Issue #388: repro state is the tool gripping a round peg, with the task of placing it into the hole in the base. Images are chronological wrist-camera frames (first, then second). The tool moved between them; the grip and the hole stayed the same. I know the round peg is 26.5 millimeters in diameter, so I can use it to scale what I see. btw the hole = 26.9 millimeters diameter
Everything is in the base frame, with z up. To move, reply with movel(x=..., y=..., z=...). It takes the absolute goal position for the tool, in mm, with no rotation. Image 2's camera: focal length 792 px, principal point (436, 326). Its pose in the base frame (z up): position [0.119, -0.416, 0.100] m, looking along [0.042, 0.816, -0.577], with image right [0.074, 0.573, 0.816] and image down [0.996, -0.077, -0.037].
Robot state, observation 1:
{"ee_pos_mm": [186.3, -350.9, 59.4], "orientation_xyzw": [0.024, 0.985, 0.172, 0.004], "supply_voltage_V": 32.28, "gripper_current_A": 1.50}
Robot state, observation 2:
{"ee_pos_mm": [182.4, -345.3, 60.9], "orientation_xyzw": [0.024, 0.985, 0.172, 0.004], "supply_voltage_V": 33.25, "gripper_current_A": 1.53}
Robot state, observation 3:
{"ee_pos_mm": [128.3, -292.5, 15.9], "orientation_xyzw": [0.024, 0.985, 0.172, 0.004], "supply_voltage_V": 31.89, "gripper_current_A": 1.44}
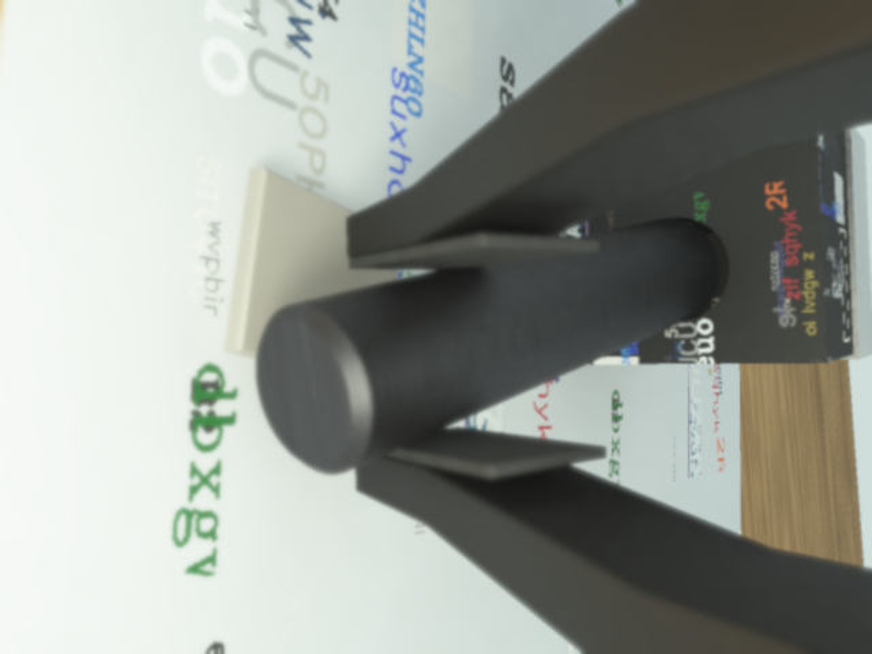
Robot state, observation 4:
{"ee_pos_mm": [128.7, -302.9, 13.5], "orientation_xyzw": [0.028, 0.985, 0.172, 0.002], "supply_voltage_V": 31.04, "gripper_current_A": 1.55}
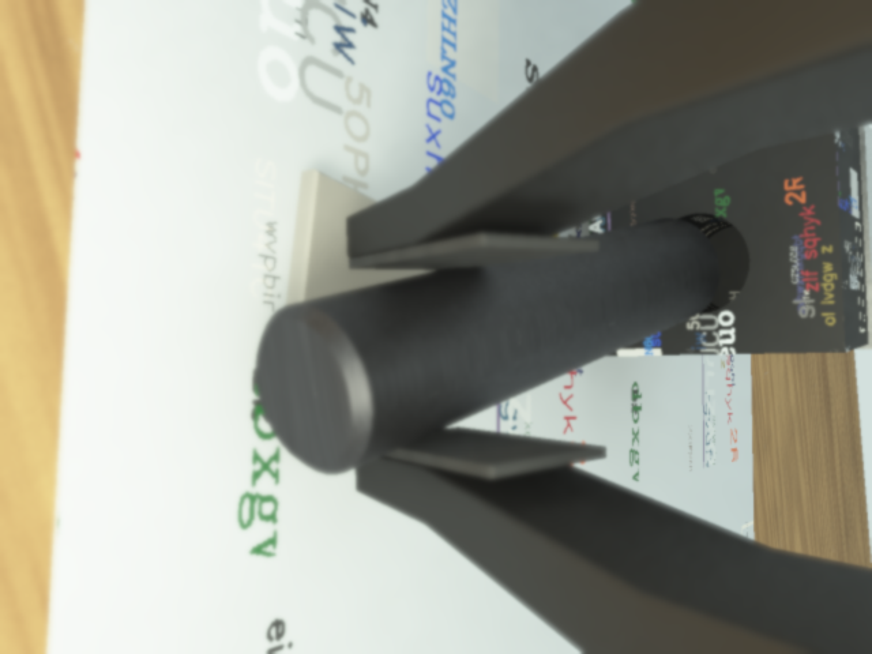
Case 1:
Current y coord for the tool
-302.9
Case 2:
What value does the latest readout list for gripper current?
1.55 A
